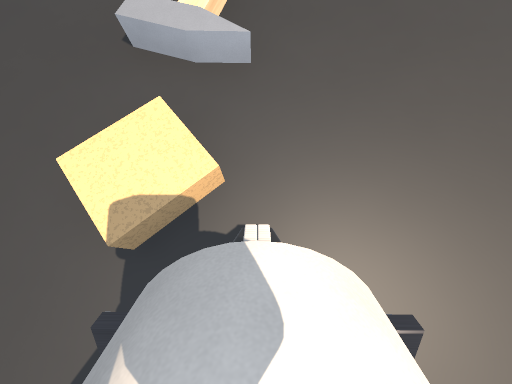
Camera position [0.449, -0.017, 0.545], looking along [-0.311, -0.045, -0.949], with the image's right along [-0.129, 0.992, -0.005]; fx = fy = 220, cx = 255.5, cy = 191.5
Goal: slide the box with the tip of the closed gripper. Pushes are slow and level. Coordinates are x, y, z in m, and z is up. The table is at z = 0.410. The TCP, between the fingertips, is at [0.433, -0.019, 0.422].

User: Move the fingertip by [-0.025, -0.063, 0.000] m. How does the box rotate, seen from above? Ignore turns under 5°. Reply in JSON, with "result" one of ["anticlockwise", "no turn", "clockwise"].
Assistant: {"result": "no turn"}
